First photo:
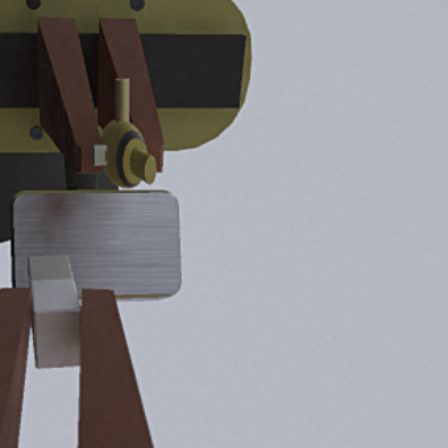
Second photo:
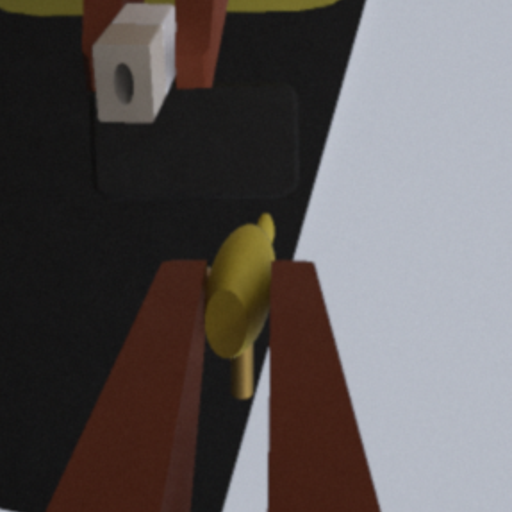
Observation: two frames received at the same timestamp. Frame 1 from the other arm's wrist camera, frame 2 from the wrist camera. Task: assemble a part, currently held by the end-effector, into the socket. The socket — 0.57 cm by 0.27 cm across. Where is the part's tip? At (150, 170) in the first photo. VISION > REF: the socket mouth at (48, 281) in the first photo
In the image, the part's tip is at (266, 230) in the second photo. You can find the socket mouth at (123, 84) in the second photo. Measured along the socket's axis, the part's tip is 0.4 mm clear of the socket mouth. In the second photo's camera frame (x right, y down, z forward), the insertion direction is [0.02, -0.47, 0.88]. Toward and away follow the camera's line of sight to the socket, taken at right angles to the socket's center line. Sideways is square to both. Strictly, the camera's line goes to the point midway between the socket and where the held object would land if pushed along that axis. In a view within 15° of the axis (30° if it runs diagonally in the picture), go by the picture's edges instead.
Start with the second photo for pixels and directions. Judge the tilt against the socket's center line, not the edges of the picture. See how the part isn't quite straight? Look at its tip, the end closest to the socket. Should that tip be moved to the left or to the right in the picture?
Left

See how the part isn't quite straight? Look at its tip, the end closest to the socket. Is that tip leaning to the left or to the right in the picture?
Right

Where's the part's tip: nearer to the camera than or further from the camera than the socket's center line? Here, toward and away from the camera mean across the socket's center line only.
Further

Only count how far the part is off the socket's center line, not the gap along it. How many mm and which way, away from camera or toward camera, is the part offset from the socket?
13.7 mm away from the camera.

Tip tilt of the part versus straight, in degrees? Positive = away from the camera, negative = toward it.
+2.7°

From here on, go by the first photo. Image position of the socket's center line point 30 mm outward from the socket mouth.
(39, 230)

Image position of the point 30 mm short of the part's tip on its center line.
(111, 147)

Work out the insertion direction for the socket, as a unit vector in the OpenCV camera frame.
[0.14, 0.42, -0.90]

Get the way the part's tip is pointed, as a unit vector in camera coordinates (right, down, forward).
[0.23, 0.33, -0.91]

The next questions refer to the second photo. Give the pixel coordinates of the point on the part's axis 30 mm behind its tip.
(227, 320)

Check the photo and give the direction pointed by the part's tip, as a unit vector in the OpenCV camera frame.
[0.11, -0.39, 0.91]

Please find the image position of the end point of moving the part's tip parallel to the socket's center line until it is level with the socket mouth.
(266, 229)

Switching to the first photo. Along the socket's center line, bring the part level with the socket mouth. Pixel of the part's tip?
(151, 171)
